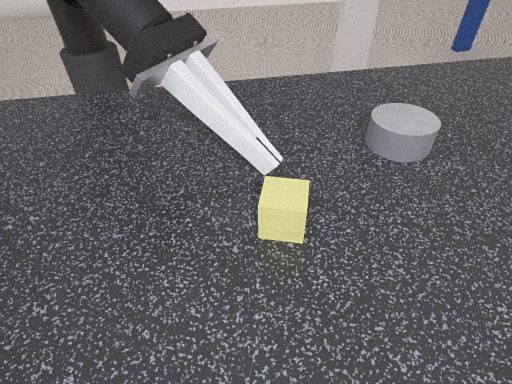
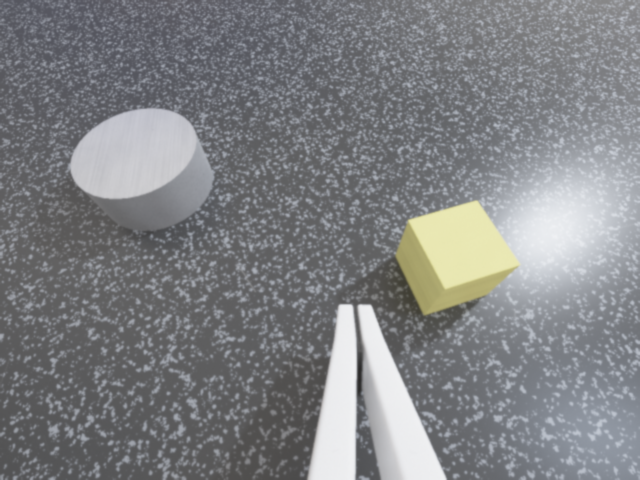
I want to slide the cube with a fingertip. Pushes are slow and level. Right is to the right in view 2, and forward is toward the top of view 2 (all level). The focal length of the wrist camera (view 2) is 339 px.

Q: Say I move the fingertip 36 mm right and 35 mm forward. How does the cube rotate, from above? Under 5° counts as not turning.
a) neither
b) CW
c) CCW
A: b

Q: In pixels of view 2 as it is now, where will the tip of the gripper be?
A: (423, 252)

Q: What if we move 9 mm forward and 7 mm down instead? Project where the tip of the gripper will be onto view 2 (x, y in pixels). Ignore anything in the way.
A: (352, 310)

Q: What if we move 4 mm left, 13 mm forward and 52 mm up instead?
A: (351, 239)

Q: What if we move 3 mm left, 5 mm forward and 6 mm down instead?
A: (346, 318)

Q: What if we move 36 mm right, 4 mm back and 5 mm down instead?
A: (434, 337)

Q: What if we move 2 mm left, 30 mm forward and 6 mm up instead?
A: (346, 257)
